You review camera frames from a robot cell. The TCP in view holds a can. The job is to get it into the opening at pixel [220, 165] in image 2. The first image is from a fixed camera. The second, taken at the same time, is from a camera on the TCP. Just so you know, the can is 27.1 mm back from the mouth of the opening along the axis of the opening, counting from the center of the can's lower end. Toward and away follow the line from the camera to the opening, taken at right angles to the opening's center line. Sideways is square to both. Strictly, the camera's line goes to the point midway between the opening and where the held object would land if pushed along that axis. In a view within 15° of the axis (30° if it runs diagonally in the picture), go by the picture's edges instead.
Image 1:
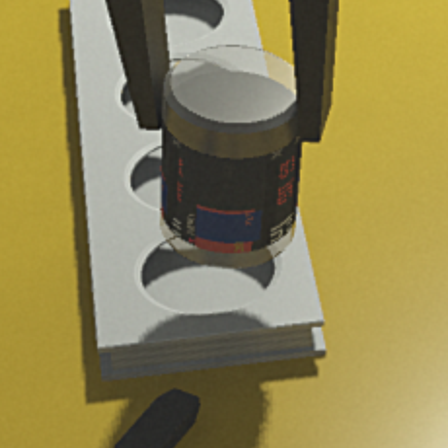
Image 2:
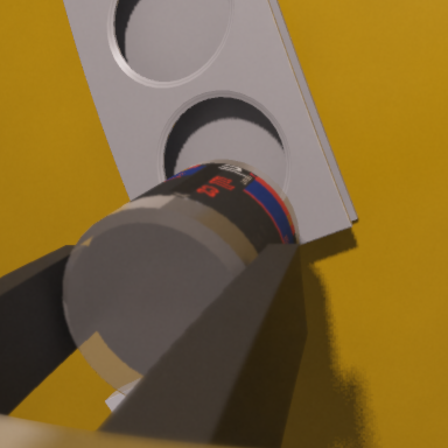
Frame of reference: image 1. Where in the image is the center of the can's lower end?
(227, 227)
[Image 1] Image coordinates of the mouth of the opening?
(207, 267)
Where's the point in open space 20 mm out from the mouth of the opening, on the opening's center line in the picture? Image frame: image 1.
(202, 214)
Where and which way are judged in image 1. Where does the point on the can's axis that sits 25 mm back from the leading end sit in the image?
(230, 160)
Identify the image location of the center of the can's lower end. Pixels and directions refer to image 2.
(225, 234)
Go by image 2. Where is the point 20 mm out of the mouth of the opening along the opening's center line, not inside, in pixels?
(192, 176)
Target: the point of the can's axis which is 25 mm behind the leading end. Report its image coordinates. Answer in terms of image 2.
(197, 267)
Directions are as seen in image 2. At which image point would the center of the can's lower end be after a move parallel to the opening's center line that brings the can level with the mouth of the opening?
(259, 211)
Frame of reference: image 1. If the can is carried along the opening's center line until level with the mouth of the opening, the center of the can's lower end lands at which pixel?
(233, 300)
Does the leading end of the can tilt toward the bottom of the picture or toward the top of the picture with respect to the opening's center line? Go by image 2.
Up
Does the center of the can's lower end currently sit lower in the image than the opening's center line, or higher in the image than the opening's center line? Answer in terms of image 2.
Lower
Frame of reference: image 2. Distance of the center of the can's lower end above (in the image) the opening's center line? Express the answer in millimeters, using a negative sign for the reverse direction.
-17
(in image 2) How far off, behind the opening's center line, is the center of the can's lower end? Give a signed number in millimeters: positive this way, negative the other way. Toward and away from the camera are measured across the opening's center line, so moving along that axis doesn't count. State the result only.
-5
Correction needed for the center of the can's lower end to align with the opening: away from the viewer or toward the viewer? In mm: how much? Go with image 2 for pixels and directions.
5 mm away
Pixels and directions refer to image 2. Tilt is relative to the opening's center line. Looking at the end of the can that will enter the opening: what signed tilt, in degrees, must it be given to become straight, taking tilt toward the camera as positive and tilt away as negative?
5.5°
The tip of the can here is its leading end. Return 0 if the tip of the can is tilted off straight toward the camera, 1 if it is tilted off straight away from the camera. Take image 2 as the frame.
1
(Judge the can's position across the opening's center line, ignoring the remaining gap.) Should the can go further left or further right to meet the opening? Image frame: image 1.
left
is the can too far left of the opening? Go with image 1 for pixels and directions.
no
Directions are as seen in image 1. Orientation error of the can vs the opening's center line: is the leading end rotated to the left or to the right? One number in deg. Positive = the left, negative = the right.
6.0
